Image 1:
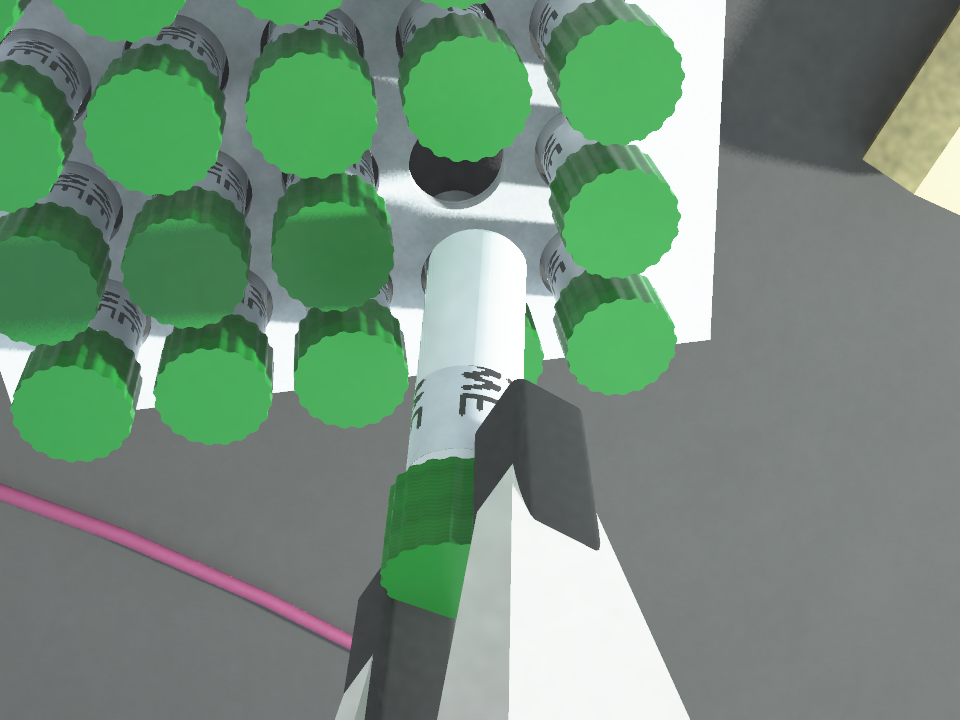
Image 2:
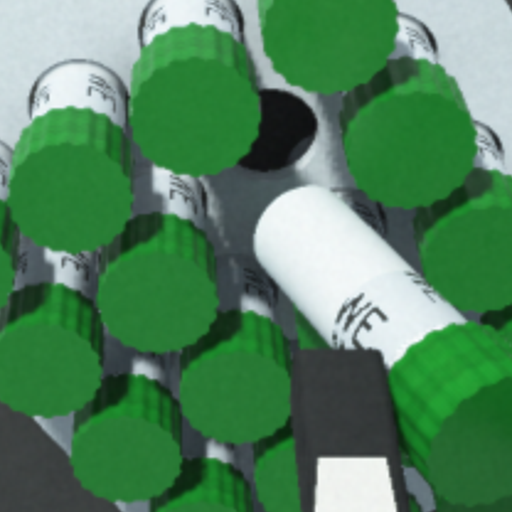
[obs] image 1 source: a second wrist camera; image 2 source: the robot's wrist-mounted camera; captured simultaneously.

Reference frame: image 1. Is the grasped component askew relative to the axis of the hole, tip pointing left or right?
Right

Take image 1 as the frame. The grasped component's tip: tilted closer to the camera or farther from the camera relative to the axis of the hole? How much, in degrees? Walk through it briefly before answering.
Tip at [477, 261]
30 mm back along its center line: [465, 450]
If it were straight, that would be at [511, 387]
The difference has a component of 59.0 px farther from the camera
At about 7.51 px/mm, that's 59.0 / 7.51 = 7.9 mm
Its rear end leans asin(7.9 / 30) = 15° that way, so its tip points closer to the camera
=> Closer, 15 degrees

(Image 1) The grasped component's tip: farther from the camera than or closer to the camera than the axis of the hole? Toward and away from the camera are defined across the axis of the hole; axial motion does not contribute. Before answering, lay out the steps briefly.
Image 1: tip at [477, 261], hole at [457, 165]
Image 2: tip at [297, 229], hole at [268, 136]
Let g be the gap along the axis, d the offset away from image 1's camera, and s the offset to the right in image 1
s ≈ -0.8 mm
In image 1 it looks 12.5 mm out along the axis: 0.38 g + 0.92 d + 0.01 s = 12.5
In image 2 it looks 11.8 mm out along the axis: 0.45 g - 0.53 d - 0.72 s = 11.8
Solving: g = 27.6 mm, d = 2.2 mm
=> Farther
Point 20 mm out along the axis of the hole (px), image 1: [473, 221]
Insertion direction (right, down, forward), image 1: [-0.12, -0.52, 0.85]
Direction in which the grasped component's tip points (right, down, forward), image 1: [0.05, -0.76, 0.65]
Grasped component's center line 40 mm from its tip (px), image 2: [463, 405]
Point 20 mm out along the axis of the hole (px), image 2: [277, 206]
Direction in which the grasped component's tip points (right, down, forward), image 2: [-0.32, -0.53, 0.78]
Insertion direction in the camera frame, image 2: [0.02, -0.58, 0.81]
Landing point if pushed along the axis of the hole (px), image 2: [282, 129]
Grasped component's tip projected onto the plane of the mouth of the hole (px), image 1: [455, 179]

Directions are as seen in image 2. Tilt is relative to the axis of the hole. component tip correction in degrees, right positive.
20
